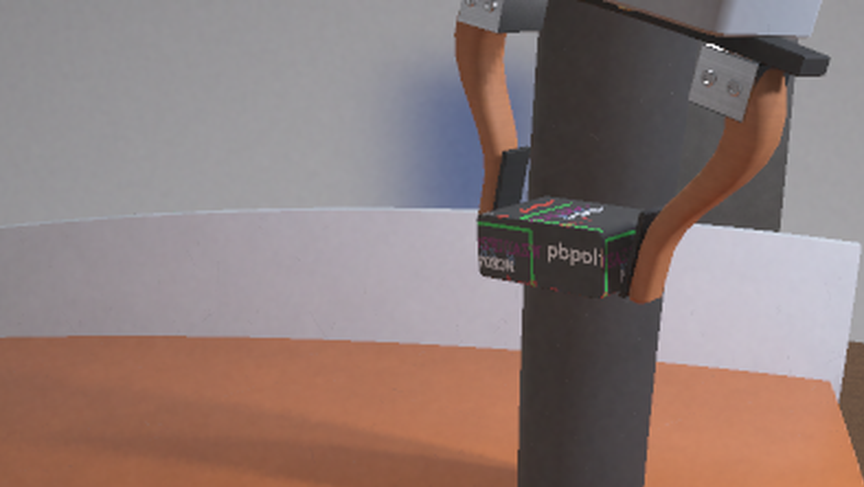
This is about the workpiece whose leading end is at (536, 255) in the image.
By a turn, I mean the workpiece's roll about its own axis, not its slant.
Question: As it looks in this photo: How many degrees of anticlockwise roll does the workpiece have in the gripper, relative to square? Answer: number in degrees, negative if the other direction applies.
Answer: +15.2
